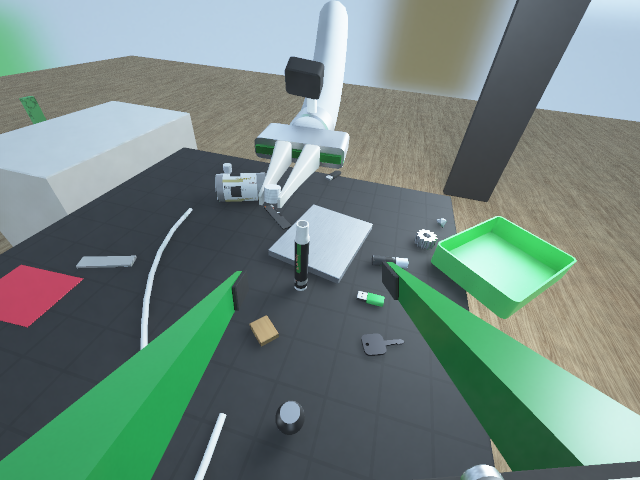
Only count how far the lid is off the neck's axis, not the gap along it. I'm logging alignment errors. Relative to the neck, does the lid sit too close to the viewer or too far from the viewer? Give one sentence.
It sits too far from the viewer.

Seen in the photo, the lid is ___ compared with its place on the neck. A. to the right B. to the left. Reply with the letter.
B

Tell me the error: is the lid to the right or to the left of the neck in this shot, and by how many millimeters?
To the left, 32 millimeters

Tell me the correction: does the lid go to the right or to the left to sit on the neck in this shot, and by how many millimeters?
To the right, 32 millimeters

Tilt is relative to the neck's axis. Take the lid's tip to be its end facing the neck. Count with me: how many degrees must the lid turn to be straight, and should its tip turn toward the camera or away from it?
10.2 degrees, away from the camera.

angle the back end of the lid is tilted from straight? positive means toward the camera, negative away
-10.2°

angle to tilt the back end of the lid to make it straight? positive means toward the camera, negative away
+10.2°
